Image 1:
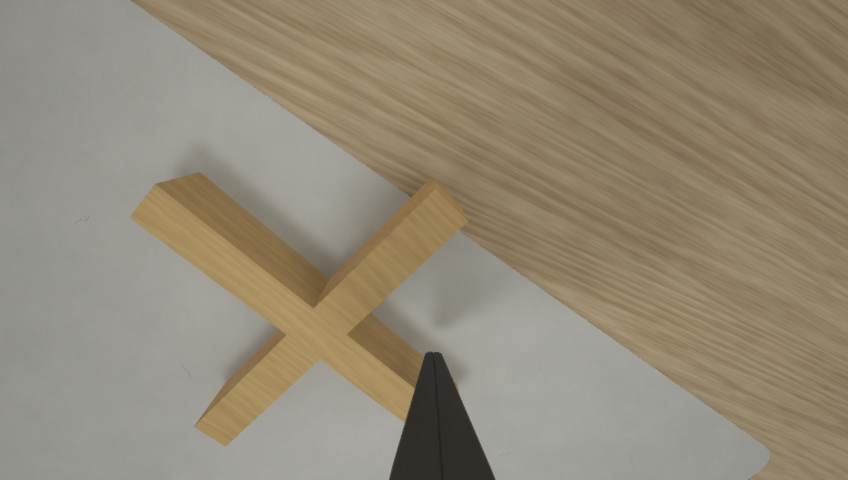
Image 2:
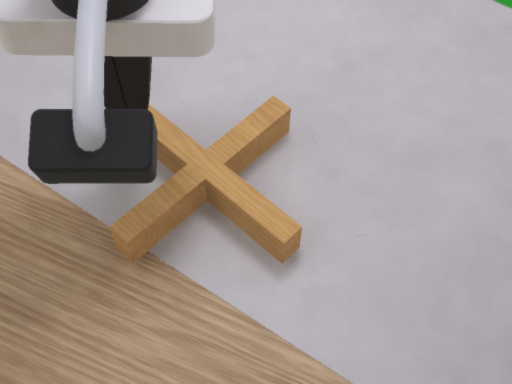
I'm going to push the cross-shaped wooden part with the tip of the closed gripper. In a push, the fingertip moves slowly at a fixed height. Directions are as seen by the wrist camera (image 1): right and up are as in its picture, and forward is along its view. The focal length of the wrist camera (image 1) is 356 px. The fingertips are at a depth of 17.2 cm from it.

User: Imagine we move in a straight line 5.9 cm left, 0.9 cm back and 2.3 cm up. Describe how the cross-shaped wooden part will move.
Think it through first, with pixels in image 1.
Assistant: The push goes from (433, 355) to (306, 312).
In image 1, it goes mostly left.
The center of mass is at (324, 317).
The push's line passes through the center of mass.
Pushing left, through the center of mass, slides it with almost no turn.
Answer: It slides along with almost no turn.

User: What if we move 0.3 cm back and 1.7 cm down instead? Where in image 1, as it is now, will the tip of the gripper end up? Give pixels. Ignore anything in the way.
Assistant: (433, 392)

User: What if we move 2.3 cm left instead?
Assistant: (386, 355)
